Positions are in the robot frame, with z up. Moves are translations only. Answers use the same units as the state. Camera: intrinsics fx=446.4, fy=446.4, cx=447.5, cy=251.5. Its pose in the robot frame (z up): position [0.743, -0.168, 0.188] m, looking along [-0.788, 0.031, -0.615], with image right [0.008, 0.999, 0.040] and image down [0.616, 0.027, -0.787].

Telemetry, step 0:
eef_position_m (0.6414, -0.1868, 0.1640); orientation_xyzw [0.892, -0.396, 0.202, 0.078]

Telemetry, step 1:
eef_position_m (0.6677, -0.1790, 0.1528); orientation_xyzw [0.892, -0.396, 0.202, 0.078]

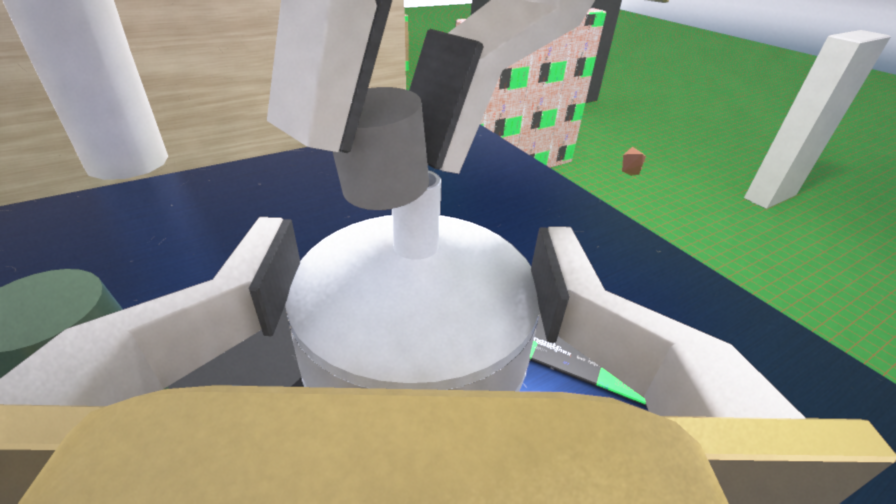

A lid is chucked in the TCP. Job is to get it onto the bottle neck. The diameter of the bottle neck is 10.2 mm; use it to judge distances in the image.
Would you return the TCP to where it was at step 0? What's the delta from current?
(-0.0263, -0.0078, 0.0112)
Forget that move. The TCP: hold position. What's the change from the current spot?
(0.0000, 0.0000, 0.0000)
